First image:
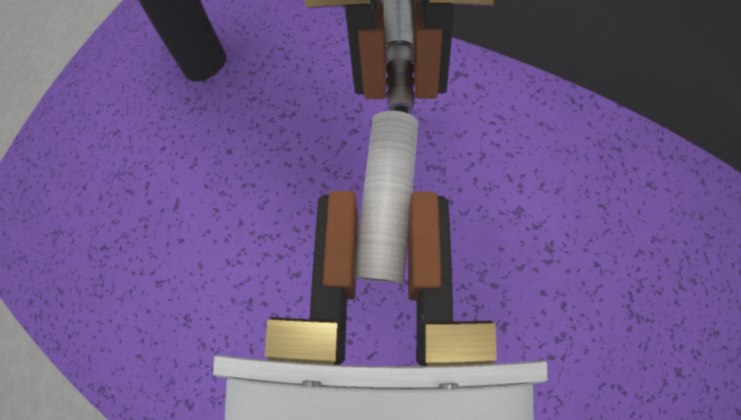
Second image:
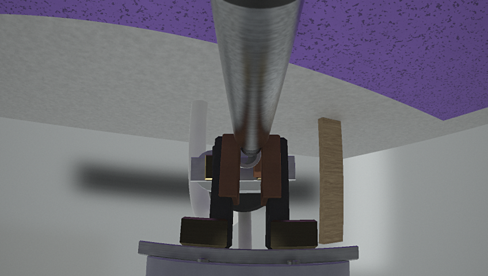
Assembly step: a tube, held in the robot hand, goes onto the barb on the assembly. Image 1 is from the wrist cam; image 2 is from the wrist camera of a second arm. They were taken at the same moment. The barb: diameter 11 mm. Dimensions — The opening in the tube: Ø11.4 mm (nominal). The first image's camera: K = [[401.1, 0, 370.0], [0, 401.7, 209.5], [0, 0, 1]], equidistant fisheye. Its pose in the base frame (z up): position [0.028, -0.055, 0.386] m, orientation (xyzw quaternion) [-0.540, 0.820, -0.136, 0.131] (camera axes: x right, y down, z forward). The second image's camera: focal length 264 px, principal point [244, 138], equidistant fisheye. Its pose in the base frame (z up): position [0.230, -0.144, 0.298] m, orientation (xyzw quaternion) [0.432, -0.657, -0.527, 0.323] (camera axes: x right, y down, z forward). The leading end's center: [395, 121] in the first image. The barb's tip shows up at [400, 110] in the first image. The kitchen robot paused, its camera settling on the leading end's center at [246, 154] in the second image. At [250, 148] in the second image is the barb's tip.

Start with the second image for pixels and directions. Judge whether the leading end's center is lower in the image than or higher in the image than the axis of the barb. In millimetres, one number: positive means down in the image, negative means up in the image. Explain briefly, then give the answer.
Leading end at [246, 154], barb at [250, 148]
Gap along the axis ≈ 6.0 mm
Pushed straight on, it lands at [246, 151]
Its miss has a component of 3.1 px down in the image
Scale that way ≈ 1.85 px/mm
Offset = 3.1 / 1.85 = 1.7 mm
Answer: 1.7
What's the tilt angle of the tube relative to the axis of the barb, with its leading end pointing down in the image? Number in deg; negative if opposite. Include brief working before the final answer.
Leading end at [246, 154]
30 mm back along its center line: [242, 156]
If it were straight, that would be at [247, 163]
The difference has a component of 7.4 px up in the image
At about 1.48 px/mm, that's 7.4 / 1.48 = 5.0 mm
Its back end leans asin(5.0 / 30) = 10° that way, so its leading end points down in the image
Answer: 10
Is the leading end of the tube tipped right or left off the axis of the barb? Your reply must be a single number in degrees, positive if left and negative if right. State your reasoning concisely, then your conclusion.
Leading end at [246, 154]
30 mm back along its center line: [242, 156]
If it were straight, that would be at [247, 163]
The difference has a component of 4.3 px left
At about 1.51 px/mm, that's 4.3 / 1.51 = 2.8 mm
Its back end leans asin(2.8 / 30) = 5° that way, so its leading end points right
Answer: -5
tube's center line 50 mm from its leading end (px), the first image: [379, 268]
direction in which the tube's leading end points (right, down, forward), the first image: [0.11, -0.97, 0.23]
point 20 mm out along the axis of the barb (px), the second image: [250, 156]
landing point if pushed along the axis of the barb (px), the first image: [395, 107]
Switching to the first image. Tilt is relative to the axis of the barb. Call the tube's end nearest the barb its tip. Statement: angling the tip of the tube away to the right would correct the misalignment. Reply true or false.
false
